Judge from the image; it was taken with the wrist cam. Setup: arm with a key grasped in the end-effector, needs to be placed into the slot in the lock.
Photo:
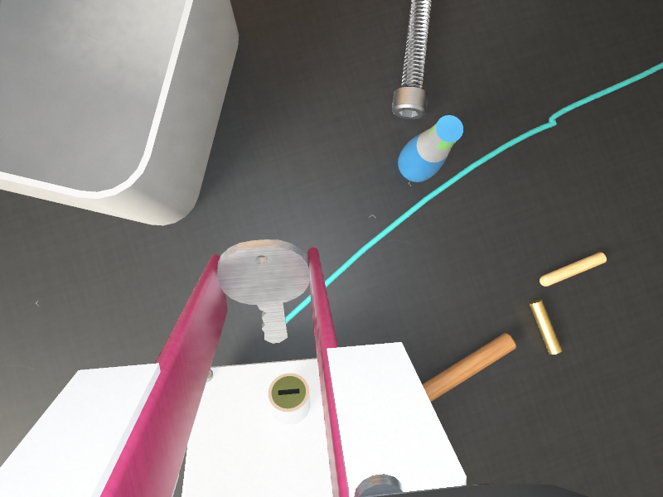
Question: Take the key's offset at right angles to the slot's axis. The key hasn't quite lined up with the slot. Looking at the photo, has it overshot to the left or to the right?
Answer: It has overshot to the left.

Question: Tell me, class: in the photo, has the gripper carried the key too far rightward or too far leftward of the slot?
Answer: It has carried it too far leftward.
